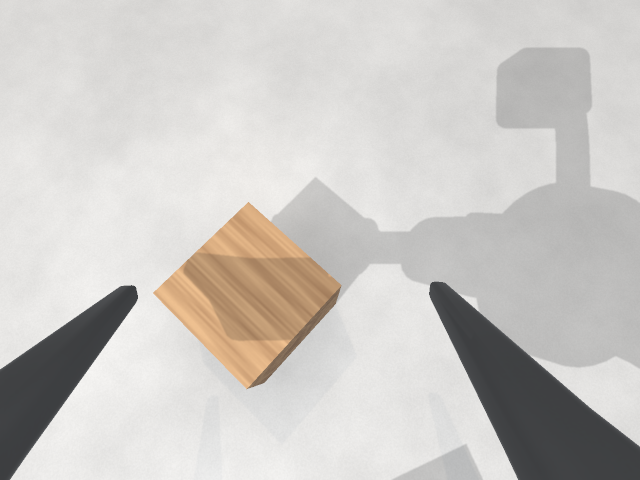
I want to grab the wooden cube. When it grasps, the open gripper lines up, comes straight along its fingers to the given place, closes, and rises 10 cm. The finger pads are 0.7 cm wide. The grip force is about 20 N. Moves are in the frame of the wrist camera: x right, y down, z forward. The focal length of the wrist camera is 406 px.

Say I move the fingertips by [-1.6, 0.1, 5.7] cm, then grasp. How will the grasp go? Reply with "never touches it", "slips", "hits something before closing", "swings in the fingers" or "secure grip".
secure grip
